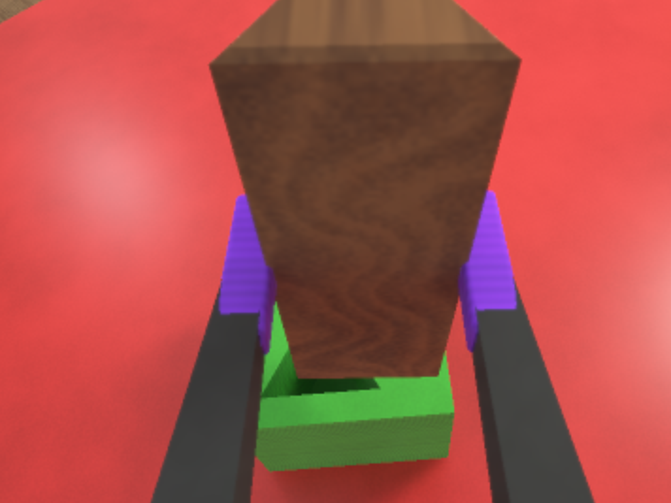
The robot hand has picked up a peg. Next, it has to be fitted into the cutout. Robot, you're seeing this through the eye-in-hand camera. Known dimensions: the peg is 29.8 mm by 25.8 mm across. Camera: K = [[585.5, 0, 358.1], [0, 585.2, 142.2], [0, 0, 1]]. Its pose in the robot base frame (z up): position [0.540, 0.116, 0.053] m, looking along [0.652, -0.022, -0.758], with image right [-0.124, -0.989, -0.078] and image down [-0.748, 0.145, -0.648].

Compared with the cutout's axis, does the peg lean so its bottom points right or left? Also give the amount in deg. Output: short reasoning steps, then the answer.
Bottom at (367, 340)
50 mm back along its center line: (365, 218)
If it were straight, that would be at (346, 216)
The difference has a component of 18.3 px right
At about 6.32 px/mm, that's 18.3 / 6.32 = 2.9 mm
Its rear end leans asin(2.9 / 50) = 3° that way, so its bottom points left
Final answer: left, 3°
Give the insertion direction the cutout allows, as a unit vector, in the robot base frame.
[0.00, 0.00, -1.00]
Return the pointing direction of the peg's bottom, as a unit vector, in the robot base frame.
[0.02, 0.06, -1.00]
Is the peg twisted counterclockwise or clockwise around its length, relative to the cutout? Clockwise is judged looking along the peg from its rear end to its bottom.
clockwise
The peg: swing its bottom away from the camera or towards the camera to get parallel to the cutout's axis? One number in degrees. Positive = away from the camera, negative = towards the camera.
-1
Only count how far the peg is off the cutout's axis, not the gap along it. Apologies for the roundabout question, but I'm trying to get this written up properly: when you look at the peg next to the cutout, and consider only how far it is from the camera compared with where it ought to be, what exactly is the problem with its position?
It's too close to the camera
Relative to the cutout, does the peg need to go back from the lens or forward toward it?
Back from the lens, 8.0 mm.
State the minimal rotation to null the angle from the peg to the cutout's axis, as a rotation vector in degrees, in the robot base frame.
[-4, 1, 0]
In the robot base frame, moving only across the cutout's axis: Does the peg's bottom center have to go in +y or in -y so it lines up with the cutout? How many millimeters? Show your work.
Move right ≈ -12.1 mm, along [0.15, -0.99, 0.00]
Move away from the camera ≈ 8.0 mm, along [0.99, 0.15, 0.00]
y: -12.1 × -0.99 + 8.0 × 0.15 = 13.2 mm
Final answer: +y, 13.2 mm
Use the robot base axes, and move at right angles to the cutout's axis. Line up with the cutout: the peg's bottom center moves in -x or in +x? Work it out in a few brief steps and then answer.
Move right ≈ -12.1 mm, along [0.15, -0.99, 0.00]
Move away from the camera ≈ 8.0 mm, along [0.99, 0.15, 0.00]
x: -12.1 × 0.15 + 8.0 × 0.99 = 6.1 mm
Final answer: +x
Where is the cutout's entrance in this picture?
(319, 358)
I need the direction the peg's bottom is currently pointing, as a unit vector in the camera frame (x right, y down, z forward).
[0.02, 0.64, 0.77]
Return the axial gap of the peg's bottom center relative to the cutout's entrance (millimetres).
22.1 mm
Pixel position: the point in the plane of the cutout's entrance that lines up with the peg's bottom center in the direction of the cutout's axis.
(373, 374)
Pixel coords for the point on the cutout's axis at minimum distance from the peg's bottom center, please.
(307, 323)
